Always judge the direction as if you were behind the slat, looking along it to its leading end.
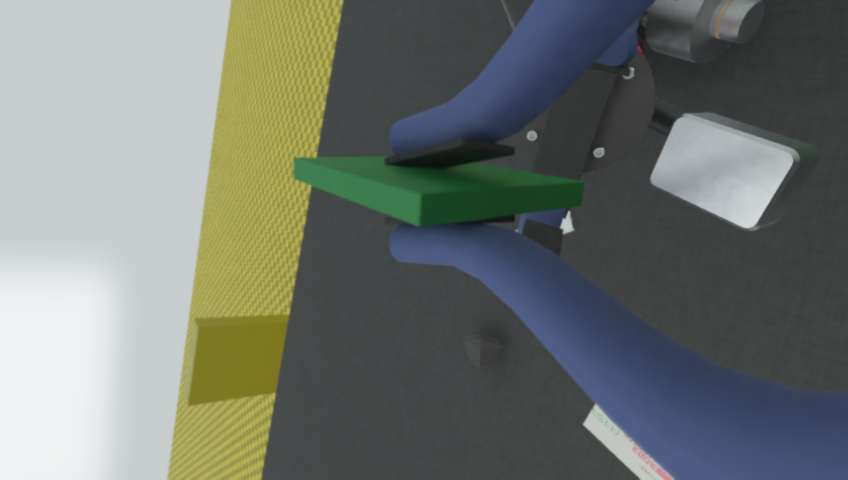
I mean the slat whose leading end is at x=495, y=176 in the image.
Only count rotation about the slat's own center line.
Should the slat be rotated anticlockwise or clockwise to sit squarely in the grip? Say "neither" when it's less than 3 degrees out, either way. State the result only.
anticlockwise
